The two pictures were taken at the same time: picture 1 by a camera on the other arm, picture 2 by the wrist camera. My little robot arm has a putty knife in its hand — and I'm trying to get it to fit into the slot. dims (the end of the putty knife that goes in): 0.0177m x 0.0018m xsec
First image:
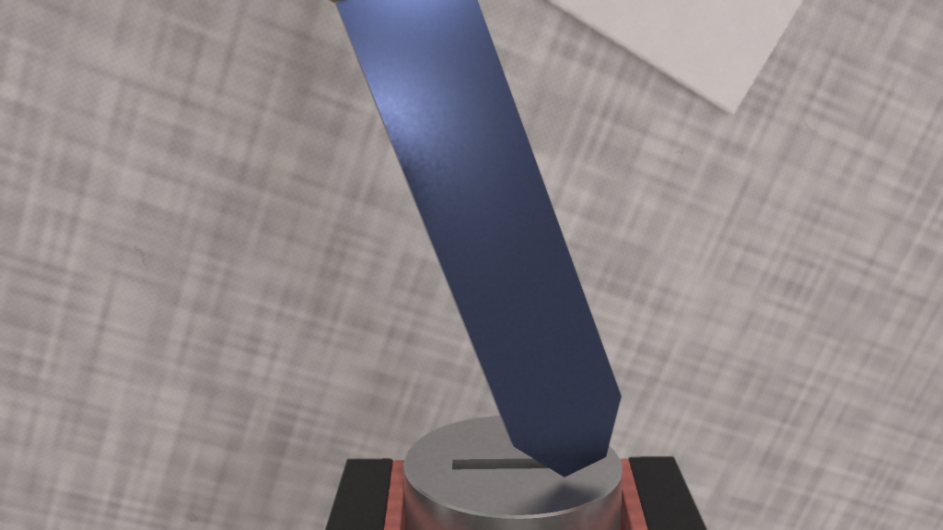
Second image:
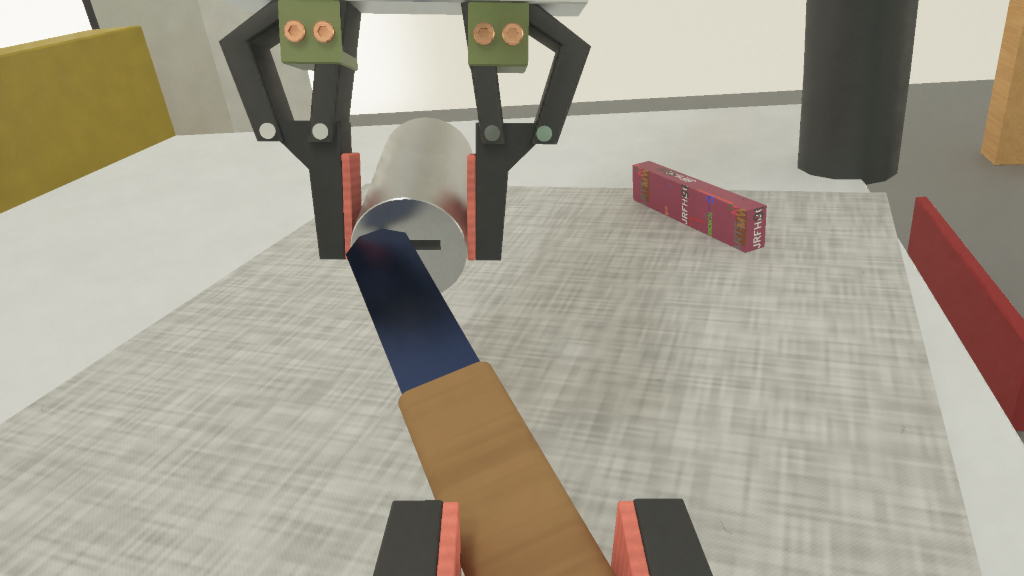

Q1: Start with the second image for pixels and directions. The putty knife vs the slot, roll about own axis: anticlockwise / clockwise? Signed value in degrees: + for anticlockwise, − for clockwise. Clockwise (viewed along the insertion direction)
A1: 11.9
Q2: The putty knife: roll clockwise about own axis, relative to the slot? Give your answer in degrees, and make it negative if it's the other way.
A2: -11.9
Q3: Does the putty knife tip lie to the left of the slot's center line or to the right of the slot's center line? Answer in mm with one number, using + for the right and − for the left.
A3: -11.2
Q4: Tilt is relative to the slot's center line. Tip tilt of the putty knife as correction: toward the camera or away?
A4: As correction, the tip should be tilted 6.7° toward the camera.
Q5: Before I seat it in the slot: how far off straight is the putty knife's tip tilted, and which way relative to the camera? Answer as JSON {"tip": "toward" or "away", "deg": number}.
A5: {"tip": "away", "deg": 6.7}
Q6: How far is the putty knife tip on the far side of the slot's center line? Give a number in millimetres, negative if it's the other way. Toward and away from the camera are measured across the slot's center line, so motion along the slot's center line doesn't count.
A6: -1.3
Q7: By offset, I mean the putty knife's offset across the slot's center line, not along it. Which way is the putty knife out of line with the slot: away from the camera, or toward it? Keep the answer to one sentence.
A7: It is out of line toward the camera.
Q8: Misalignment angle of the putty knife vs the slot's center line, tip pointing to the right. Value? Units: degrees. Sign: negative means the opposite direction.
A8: -19.4
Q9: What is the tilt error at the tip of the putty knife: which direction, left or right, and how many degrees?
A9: Left, 19.4°
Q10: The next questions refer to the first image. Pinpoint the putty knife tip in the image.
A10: [584, 466]
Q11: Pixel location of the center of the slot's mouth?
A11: [513, 463]
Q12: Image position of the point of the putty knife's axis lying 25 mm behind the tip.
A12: [526, 314]
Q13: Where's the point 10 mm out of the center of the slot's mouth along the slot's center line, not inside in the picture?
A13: [513, 403]
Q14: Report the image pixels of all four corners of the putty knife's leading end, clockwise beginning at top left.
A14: [562, 474], [603, 454], [606, 457], [564, 477]
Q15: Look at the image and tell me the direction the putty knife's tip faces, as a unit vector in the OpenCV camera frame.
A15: [0.36, 0.92, 0.17]
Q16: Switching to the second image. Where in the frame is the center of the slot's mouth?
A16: [408, 245]
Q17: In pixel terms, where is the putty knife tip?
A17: [370, 233]
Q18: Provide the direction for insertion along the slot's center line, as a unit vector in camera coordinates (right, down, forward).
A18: [-0.02, -0.53, 0.85]
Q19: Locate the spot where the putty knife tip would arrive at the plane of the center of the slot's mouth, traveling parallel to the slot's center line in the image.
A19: [371, 230]
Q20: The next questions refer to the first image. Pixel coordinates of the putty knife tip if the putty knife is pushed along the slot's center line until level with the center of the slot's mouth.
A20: [584, 477]
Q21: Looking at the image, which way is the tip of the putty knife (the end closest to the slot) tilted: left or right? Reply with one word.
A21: right
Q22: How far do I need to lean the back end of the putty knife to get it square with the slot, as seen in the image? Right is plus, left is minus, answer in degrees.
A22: 20.3°
